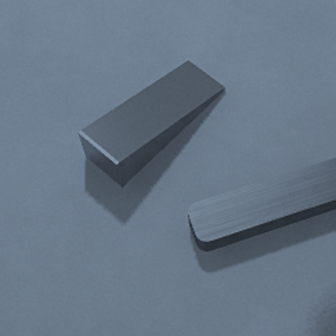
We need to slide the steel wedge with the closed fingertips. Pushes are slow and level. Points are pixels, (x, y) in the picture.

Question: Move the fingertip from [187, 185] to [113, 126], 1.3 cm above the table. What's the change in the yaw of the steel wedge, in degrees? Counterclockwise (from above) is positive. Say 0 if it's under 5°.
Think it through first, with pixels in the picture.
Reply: In the picture, it goes mostly left.
The center of mass is at [141, 127].
The push's line passes below the center of mass.
Pushing left, below the center of mass, turns it clockwise.
Answer: -30
